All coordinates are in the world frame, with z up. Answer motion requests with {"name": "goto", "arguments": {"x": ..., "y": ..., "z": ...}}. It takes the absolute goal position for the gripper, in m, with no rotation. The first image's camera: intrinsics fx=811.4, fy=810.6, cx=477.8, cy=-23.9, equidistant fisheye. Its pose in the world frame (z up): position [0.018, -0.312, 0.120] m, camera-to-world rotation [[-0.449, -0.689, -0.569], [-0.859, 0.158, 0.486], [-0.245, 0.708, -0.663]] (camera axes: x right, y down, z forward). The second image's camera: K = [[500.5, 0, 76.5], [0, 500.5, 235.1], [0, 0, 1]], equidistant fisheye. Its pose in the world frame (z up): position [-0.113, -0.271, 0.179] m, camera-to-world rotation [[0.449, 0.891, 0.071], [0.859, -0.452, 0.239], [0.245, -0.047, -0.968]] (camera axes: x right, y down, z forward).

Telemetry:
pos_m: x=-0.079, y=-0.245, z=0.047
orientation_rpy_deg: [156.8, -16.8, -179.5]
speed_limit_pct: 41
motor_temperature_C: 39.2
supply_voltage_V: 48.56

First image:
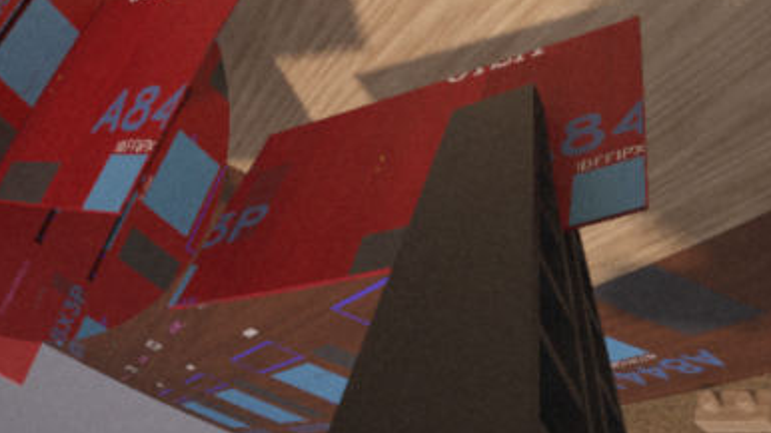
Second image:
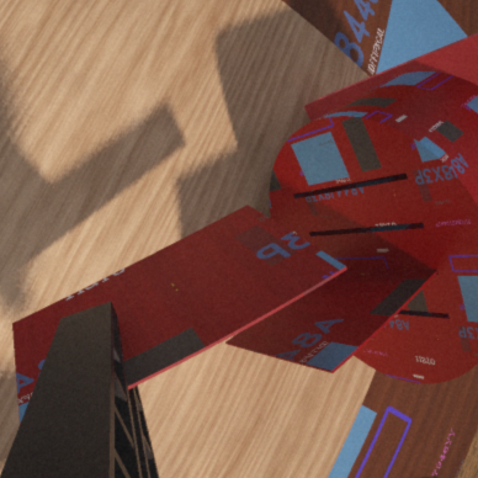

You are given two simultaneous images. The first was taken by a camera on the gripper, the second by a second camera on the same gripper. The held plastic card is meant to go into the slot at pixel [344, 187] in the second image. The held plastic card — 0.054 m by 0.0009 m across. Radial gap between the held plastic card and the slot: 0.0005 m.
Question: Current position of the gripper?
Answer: x=-0.079, y=-0.245, z=0.047
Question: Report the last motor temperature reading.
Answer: 39.2 C
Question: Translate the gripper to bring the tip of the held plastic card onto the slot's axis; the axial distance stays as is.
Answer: {"name": "goto", "arguments": {"x": -0.079, "y": -0.245, "z": 0.039}}
